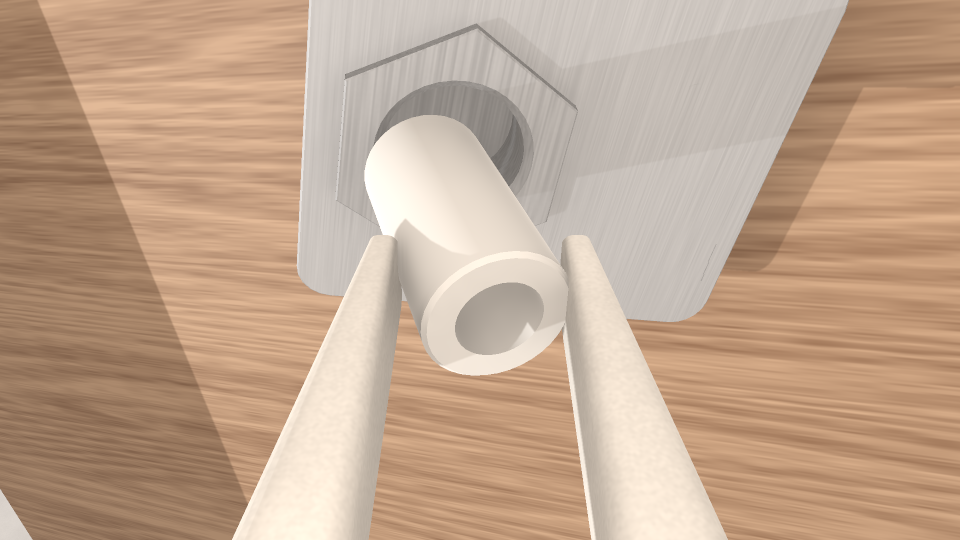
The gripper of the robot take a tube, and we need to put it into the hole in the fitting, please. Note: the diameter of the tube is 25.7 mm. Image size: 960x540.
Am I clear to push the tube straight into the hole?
No. Swing the tube's tail end 12° to the left, pivoting on its tip. Move the tube 6.4 mm to the right. Then push it straight in.

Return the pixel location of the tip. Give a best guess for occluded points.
x=425, y=171

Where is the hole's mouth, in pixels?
x=454, y=157

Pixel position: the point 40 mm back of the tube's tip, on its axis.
x=483, y=286

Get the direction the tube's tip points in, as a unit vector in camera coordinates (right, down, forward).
[-0.30, -0.59, 0.75]

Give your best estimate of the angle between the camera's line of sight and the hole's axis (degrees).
29°

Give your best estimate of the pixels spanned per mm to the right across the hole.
4.7

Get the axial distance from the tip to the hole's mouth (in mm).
2.8 mm

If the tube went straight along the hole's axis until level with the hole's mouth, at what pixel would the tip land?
x=424, y=165
